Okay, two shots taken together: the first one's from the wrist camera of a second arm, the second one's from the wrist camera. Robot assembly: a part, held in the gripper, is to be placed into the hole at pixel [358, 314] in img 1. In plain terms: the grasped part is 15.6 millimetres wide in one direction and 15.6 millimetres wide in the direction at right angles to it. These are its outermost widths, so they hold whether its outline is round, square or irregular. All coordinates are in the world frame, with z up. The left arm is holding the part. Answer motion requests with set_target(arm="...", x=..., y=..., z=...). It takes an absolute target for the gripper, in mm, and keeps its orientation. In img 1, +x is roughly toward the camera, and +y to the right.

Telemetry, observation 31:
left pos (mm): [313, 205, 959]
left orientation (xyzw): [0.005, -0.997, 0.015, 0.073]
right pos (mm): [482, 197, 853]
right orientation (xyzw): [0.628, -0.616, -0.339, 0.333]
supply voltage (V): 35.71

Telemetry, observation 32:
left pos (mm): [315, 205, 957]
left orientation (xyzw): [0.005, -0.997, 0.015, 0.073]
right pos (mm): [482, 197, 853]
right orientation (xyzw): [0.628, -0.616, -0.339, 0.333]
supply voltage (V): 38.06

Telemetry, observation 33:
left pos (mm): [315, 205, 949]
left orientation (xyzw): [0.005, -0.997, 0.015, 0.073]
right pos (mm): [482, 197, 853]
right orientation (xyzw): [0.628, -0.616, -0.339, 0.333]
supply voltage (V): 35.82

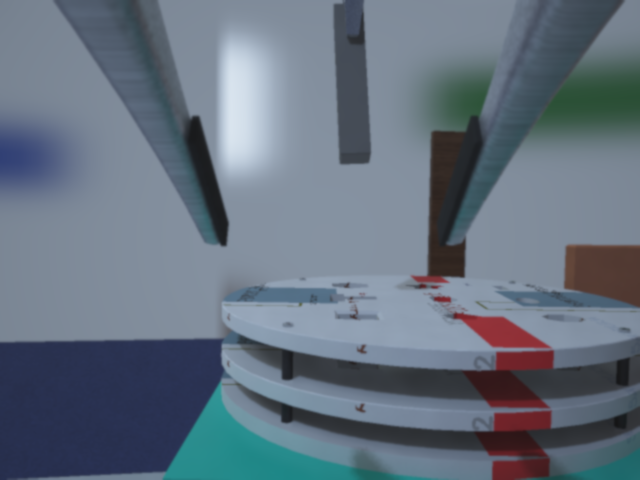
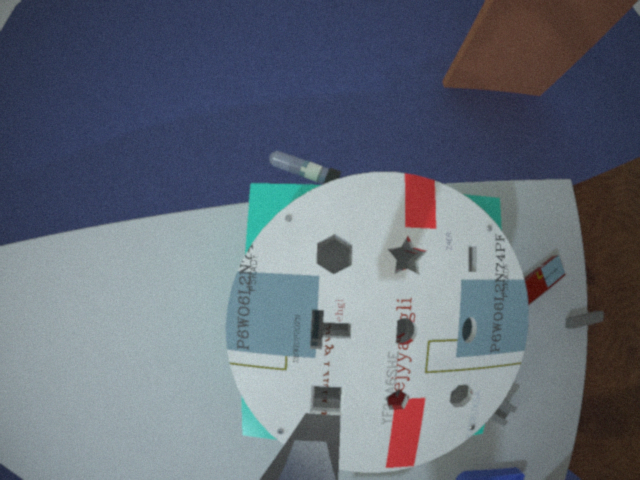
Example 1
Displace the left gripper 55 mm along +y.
set_target(arm="left", x=315, y=260, z=949)
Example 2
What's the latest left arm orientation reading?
[0.005, -0.997, 0.015, 0.073]
